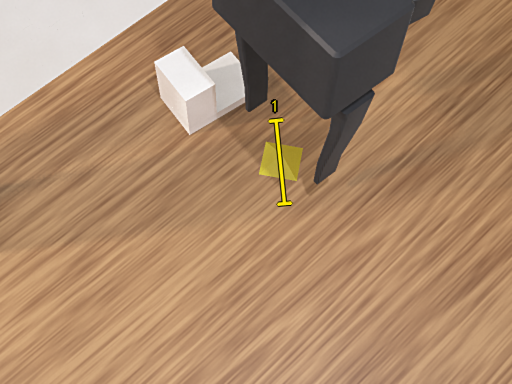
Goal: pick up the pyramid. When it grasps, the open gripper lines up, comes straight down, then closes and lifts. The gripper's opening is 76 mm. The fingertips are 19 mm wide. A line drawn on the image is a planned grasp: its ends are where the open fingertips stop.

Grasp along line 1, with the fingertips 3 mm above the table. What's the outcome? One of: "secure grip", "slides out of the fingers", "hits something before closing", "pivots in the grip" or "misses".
slides out of the fingers
